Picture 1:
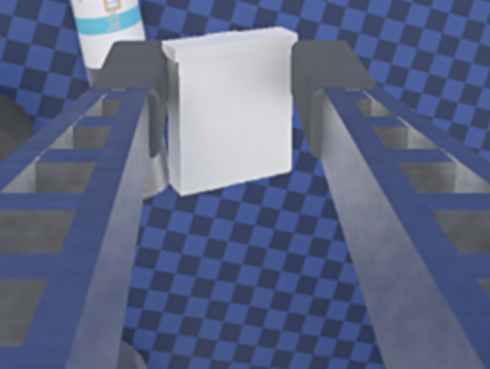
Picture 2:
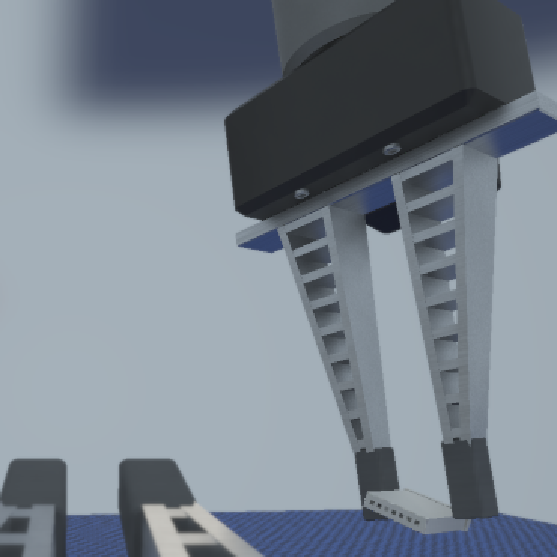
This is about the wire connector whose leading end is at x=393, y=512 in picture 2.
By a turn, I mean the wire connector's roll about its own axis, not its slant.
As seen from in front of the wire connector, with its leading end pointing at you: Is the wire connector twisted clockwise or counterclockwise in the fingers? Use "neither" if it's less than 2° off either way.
clockwise

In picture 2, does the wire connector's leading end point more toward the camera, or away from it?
toward

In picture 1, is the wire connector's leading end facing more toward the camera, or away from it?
away
